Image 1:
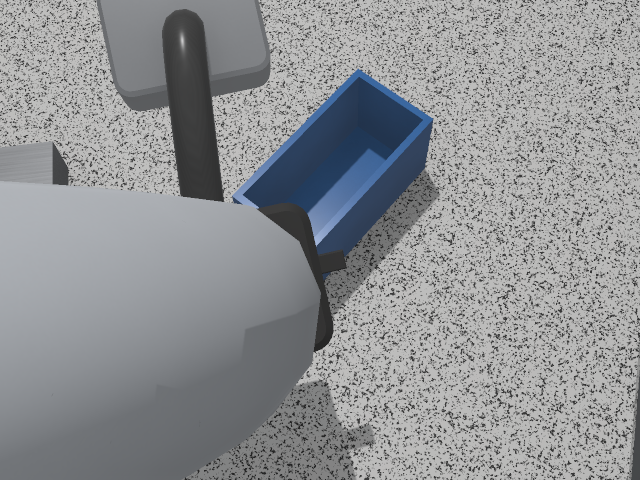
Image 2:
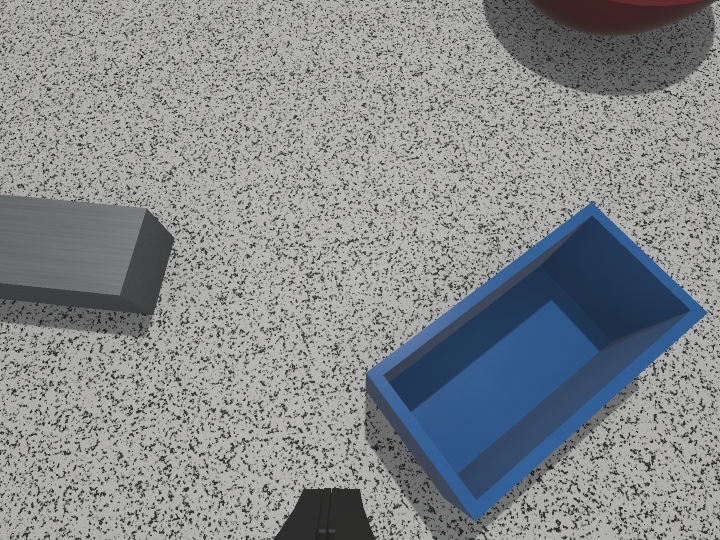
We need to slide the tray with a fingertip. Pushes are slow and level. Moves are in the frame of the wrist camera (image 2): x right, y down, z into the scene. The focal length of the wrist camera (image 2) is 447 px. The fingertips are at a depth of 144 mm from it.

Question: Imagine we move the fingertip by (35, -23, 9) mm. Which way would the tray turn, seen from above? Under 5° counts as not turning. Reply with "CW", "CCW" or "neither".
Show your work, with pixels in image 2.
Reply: The push goes from (332, 502) to (436, 421).
In image 2, it goes mostly right.
The center of mass is at (511, 357). Projected to the push's height, it's at (529, 348).
The push's line passes through the center of mass.
Pushing right, through the center of mass, slides it with almost no turn.
Answer: neither

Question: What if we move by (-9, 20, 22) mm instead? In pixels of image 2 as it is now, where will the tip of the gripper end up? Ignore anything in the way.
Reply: (311, 524)

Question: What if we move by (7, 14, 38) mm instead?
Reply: (355, 486)

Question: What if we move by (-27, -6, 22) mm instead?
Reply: (263, 455)

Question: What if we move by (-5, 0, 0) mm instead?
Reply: (316, 502)

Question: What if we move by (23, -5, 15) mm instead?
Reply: (400, 467)

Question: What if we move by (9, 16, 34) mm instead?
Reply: (358, 498)
